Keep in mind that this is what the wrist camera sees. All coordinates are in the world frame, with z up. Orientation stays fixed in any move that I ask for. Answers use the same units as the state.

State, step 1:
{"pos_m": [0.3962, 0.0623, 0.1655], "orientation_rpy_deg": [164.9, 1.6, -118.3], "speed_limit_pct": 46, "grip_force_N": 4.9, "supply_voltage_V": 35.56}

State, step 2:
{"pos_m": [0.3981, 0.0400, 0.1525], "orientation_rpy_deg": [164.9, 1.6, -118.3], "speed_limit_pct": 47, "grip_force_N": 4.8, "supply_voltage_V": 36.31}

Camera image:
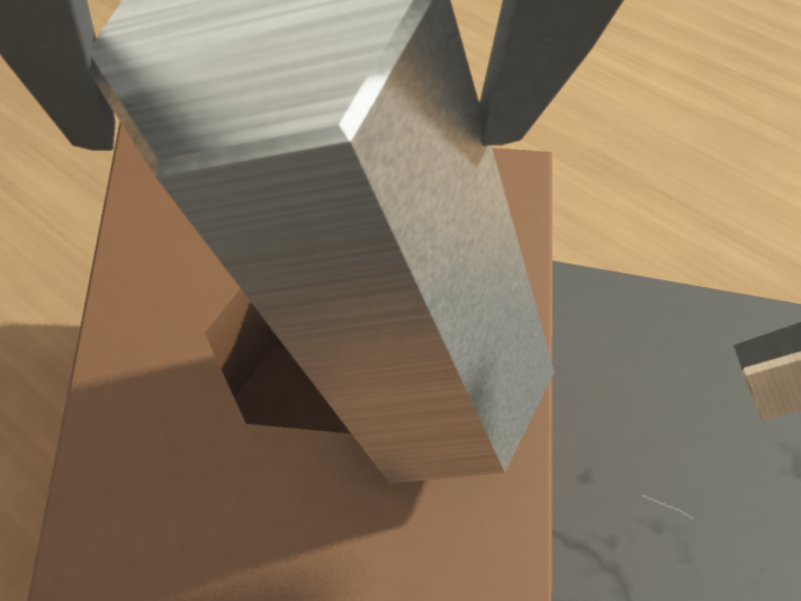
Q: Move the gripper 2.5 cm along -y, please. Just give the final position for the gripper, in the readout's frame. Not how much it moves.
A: [0.3981, 0.0150, 0.1525]
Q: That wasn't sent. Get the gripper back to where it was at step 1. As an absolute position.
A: [0.3962, 0.0623, 0.1655]
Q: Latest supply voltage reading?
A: 36.31 V
